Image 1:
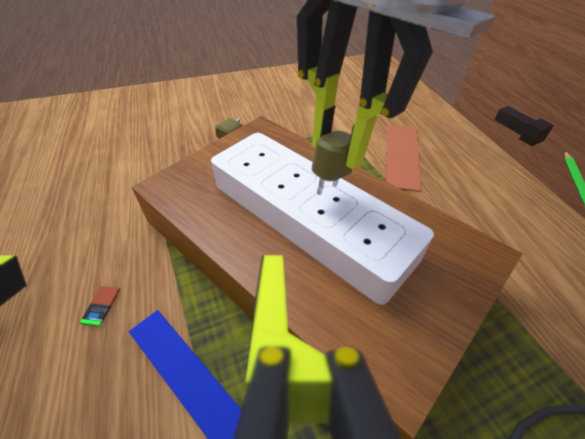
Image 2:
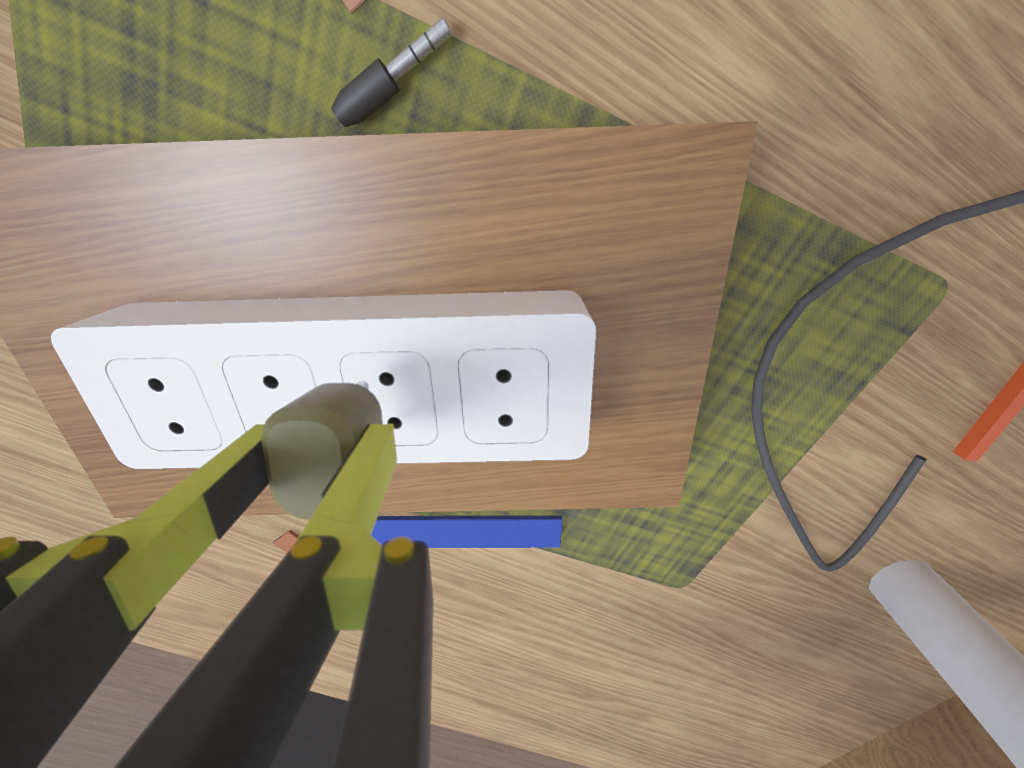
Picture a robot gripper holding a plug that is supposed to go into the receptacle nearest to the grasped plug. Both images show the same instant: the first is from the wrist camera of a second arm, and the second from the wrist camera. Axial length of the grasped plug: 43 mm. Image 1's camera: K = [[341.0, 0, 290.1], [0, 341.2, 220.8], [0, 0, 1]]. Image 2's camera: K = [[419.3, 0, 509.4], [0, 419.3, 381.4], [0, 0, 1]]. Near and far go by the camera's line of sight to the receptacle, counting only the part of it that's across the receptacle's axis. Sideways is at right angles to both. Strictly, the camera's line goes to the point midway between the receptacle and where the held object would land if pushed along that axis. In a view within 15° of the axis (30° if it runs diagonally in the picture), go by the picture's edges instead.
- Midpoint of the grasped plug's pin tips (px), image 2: (365, 412)
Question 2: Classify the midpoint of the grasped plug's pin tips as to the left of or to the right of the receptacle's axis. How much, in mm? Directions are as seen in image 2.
Left, 6 mm
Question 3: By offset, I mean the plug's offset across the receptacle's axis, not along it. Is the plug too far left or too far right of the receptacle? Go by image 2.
left
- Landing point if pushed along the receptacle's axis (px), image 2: (375, 395)
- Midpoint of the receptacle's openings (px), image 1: (328, 205)
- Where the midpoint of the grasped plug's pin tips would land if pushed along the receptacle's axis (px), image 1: (325, 200)
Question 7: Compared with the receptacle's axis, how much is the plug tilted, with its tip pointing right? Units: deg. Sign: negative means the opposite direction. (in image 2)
+7
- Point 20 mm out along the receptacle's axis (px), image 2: (375, 431)
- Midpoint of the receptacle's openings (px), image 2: (390, 401)
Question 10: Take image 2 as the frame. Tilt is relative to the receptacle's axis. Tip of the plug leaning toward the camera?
No
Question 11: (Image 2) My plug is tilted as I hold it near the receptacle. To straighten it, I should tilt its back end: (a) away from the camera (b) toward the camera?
a
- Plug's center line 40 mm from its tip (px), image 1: (338, 142)
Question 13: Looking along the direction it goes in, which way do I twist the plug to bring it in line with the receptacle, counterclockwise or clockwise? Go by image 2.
Twist it 2° counterclockwise.
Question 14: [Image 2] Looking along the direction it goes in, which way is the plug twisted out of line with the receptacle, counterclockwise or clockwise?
It's twisted 2° clockwise out of line.
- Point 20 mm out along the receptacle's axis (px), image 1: (330, 186)
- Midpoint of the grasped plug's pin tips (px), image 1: (326, 189)
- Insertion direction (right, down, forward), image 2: [0.00, -0.46, 0.89]
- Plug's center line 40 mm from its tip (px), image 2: (311, 465)
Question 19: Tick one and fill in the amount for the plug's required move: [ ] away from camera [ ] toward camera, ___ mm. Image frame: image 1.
Toward camera, 5 mm
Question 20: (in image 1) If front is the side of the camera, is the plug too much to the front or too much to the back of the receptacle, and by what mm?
Too much to the back, 5 mm.
